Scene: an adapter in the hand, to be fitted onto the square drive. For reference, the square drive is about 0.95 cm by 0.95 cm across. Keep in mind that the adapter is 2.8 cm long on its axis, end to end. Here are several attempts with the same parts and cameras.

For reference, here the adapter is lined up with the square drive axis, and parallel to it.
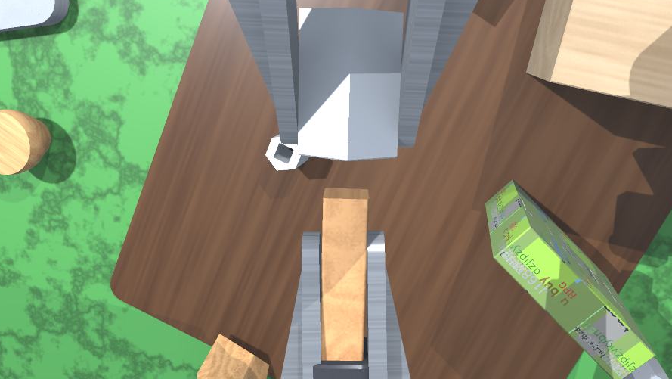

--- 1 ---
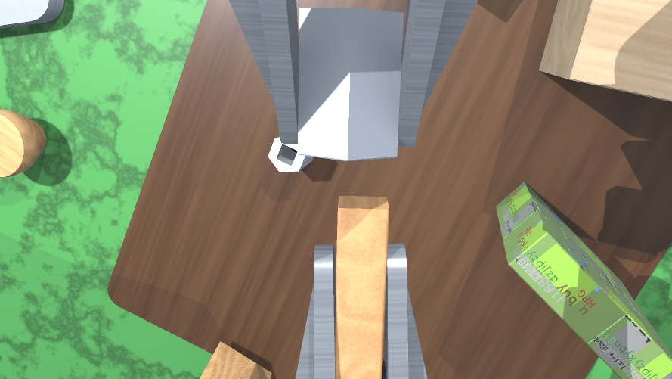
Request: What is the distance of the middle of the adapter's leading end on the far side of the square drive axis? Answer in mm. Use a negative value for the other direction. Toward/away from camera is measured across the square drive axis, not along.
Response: 12
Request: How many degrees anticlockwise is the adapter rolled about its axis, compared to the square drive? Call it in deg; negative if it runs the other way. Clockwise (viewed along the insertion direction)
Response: 0
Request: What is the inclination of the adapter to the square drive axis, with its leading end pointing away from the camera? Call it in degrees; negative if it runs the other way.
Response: 0
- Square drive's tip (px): (363, 202)

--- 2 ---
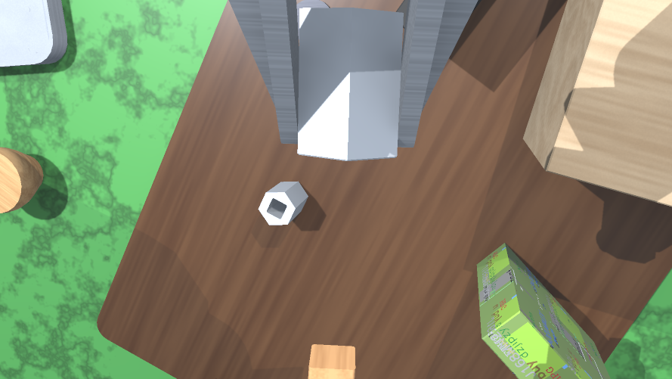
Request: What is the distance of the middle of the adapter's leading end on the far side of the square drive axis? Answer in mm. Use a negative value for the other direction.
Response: 7
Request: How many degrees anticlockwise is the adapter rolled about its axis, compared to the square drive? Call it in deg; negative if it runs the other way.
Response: 0
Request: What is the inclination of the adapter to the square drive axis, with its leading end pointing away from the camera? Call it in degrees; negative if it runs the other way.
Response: 0
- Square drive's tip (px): (332, 356)

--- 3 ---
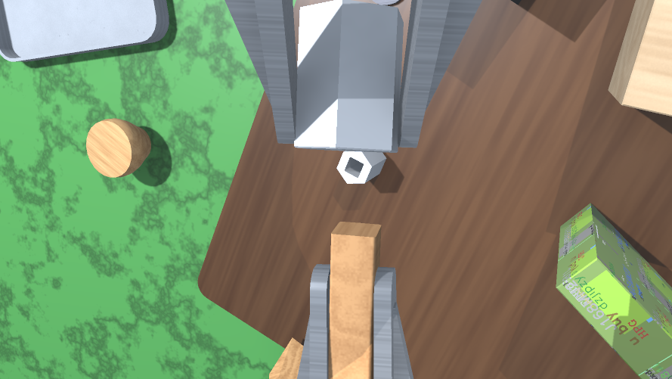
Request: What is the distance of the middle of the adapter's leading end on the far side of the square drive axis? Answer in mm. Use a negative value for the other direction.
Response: 0
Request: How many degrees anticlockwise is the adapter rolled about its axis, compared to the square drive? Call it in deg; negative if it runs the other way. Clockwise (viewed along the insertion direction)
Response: -1
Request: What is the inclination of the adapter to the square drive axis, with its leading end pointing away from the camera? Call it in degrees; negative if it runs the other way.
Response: -10
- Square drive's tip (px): (357, 229)

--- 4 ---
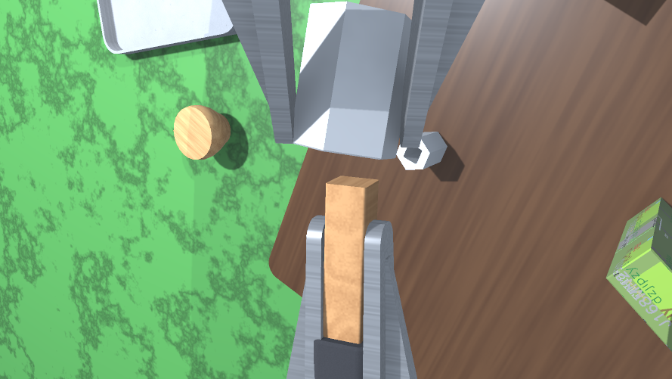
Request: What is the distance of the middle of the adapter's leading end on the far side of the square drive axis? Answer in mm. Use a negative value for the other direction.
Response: -6
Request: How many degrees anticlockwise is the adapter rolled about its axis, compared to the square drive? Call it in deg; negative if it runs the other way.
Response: 1
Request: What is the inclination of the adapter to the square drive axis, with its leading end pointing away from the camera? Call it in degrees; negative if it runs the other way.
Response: -5
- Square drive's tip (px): (352, 181)

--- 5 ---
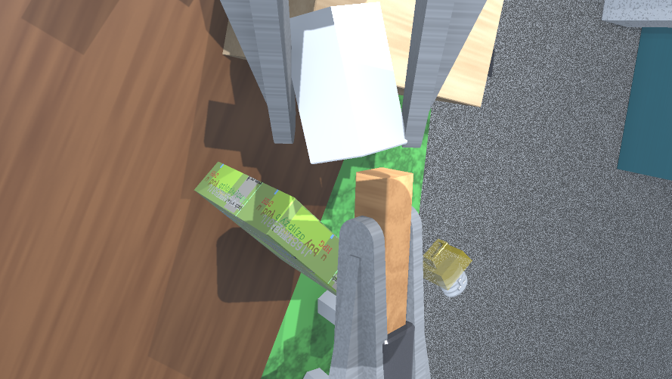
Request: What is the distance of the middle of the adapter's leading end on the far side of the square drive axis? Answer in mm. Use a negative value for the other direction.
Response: -6
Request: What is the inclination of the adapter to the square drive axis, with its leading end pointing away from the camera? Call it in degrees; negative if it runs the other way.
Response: -2
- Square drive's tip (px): (384, 172)

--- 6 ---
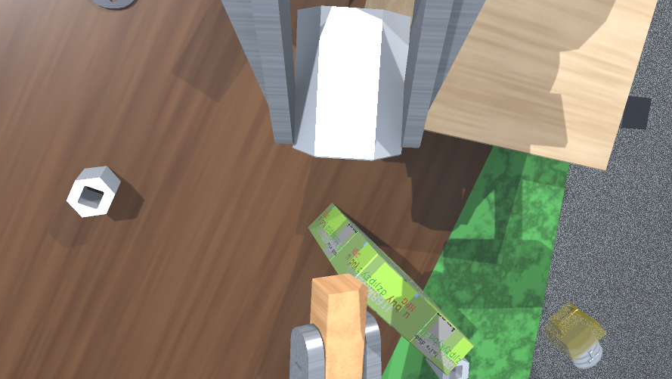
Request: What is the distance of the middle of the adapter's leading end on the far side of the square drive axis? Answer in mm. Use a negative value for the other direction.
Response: 0
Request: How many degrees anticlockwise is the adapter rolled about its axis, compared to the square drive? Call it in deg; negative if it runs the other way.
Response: 0
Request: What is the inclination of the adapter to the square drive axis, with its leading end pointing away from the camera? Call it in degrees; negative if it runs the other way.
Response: 0
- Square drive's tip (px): (339, 283)

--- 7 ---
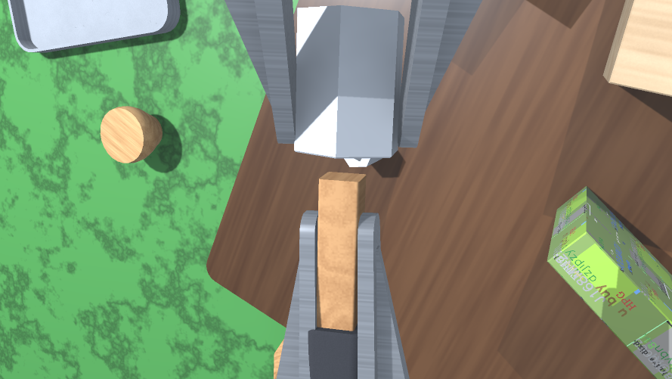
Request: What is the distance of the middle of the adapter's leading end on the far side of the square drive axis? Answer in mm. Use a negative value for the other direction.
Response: -12
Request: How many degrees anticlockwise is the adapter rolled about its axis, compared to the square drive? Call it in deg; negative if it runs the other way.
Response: 0
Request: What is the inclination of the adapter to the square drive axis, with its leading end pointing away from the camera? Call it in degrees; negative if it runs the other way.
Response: -2
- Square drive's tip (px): (343, 176)
